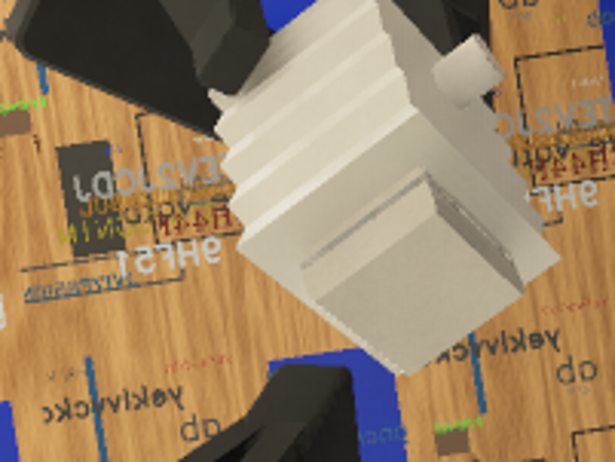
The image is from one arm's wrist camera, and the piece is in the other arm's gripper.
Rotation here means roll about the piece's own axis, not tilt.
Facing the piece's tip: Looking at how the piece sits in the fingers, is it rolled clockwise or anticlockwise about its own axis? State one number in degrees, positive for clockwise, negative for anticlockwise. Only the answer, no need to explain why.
19
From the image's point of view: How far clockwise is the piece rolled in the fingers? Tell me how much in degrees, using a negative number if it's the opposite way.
19
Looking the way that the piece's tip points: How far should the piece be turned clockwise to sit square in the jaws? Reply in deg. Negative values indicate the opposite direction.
19
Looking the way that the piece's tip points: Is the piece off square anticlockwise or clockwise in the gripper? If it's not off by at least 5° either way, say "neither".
Anticlockwise
